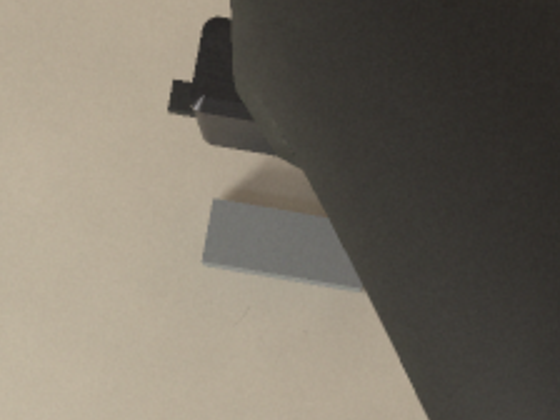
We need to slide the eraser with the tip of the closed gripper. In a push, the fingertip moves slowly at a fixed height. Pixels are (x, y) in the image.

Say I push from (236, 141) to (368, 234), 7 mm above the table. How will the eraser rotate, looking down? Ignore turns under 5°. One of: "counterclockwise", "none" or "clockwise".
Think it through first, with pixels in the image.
In the image, it goes mostly right.
The center of mass is at (287, 245).
The push's line passes above the center of mass.
Pushing right, above the center of mass, turns it clockwise.
Answer: clockwise
